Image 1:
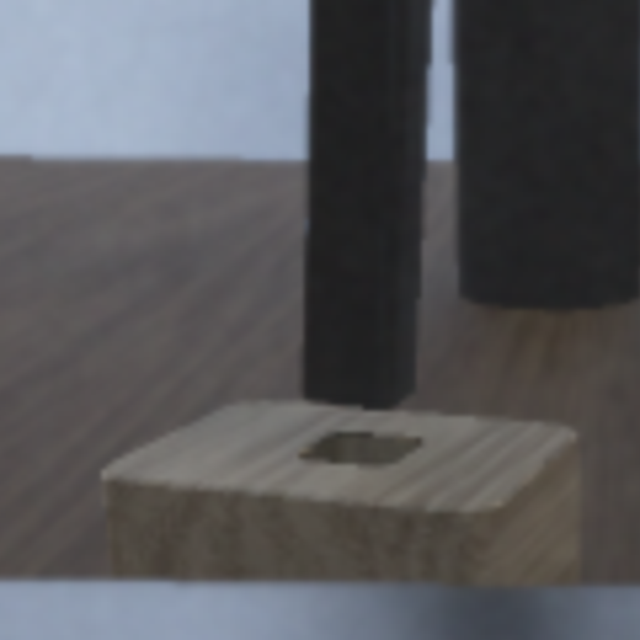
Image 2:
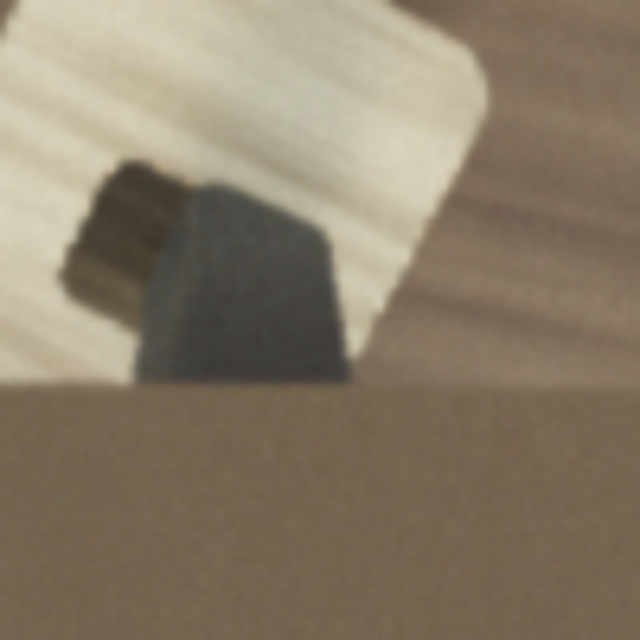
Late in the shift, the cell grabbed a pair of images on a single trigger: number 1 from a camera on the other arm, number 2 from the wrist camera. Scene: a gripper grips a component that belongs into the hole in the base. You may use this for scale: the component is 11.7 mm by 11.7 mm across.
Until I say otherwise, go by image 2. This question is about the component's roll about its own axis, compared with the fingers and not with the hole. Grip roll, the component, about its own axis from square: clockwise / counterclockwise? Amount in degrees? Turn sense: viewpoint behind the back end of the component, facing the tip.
clockwise, 24°

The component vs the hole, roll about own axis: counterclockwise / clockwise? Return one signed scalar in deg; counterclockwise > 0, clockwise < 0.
3

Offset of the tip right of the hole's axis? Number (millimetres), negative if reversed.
6

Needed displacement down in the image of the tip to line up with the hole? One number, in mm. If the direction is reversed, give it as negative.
0

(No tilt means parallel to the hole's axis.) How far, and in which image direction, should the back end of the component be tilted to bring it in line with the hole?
4° to the right

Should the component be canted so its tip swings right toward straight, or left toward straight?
Left

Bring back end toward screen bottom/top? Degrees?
Toward screen top, 4°

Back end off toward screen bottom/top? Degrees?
Toward screen bottom, 4°
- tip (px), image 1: (359, 392)
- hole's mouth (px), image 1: (361, 448)
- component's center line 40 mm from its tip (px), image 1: (370, 61)
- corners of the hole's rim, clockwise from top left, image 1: (290, 458), (336, 431), (428, 438), (388, 466)
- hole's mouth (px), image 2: (154, 256)
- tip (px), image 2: (238, 272)
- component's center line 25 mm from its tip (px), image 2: (237, 367)
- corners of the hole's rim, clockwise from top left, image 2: (120, 149), (261, 223), (187, 361), (46, 290)
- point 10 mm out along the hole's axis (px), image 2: (157, 279)
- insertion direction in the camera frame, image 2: [-0.05, -0.14, 0.99]
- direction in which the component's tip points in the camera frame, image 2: [0.01, -0.21, 0.98]
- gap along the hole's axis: 5 mm
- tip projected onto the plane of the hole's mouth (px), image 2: (234, 260)
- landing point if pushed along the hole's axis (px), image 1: (361, 434)

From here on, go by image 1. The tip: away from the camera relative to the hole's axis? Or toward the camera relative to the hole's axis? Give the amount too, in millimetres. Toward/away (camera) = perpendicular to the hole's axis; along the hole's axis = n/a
away, 6 mm

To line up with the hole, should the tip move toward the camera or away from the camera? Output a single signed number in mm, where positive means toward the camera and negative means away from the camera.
6
